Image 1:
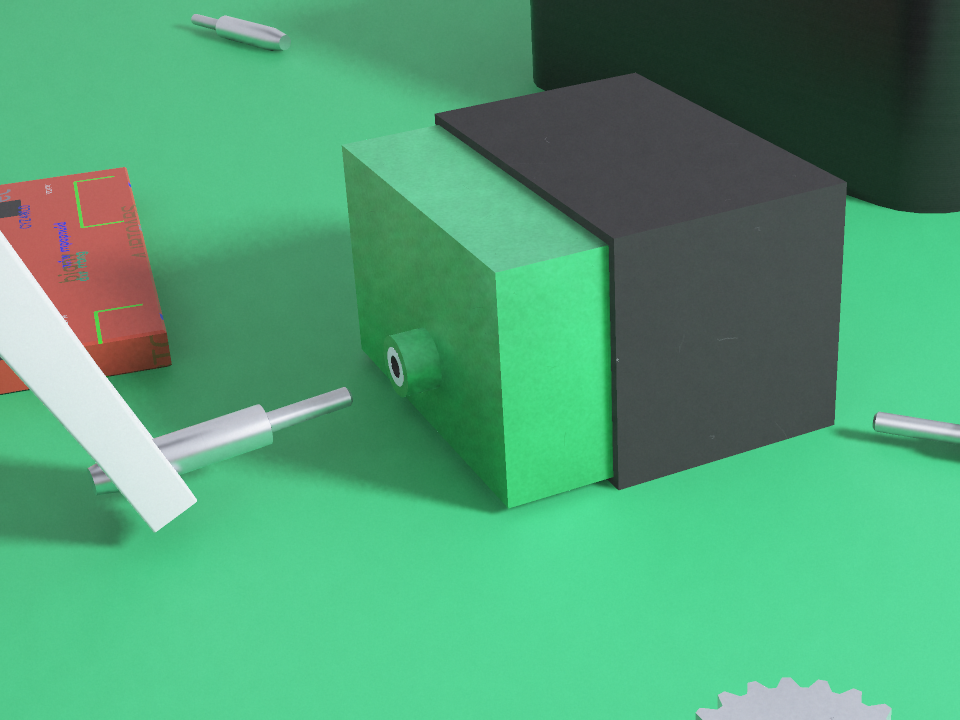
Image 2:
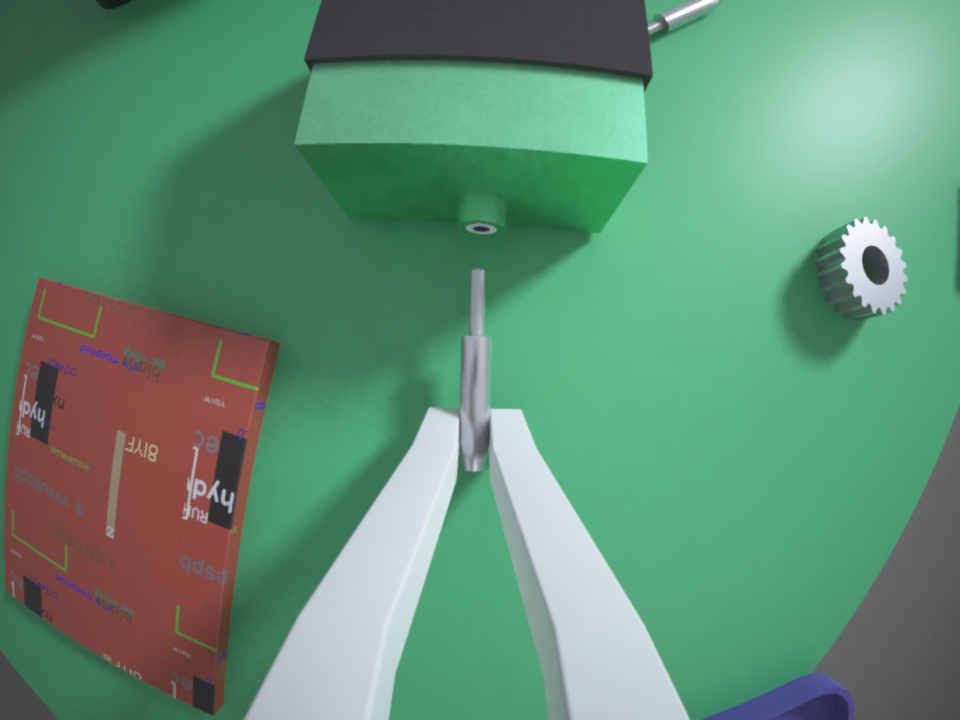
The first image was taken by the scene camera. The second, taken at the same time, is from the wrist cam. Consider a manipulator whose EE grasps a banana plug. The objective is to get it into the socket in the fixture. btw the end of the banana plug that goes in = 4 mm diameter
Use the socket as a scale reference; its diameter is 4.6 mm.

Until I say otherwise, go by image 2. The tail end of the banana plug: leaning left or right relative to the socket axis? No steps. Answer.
right
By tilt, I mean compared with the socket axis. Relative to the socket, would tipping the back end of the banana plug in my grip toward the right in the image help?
No
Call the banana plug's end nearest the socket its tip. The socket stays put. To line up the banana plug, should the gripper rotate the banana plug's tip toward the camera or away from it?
Rotate the tip 2° away from the camera.
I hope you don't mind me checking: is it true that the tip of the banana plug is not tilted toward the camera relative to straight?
No
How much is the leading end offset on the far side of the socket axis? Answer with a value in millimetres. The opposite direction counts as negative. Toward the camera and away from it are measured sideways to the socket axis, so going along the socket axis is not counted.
3.8
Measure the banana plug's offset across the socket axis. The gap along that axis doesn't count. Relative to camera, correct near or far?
Near
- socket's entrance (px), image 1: (395, 366)
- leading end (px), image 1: (350, 395)
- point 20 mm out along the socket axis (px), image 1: (299, 391)
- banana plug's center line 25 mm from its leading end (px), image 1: (230, 435)
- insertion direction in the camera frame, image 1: [0.91, -0.24, 0.35]
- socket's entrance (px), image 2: (481, 228)
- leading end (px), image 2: (478, 269)
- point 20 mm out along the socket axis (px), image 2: (475, 304)
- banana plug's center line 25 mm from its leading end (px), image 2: (475, 364)
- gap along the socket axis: 9.9 mm
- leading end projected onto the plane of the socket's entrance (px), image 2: (480, 233)
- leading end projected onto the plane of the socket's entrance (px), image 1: (396, 383)
